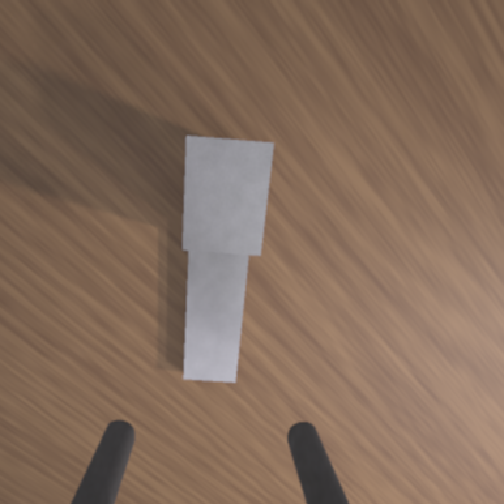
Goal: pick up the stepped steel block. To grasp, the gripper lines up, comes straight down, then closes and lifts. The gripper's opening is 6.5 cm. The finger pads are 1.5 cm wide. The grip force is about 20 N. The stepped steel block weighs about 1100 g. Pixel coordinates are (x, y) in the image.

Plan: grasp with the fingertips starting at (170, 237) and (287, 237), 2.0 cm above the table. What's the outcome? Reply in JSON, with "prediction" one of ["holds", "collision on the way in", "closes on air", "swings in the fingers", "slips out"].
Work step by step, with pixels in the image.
Way in: clear.
The fingers overlap it by 4.3 cm from their tips.
Width at the pads: 3.5 cm
Once gripped, the pads press on it head-on.
Weight: about 1100 g
Center of mass: (220, 235), 0.2 cm horizontally from the middle of where it's gripped
The pads can hold that.
Answer: {"prediction": "holds"}
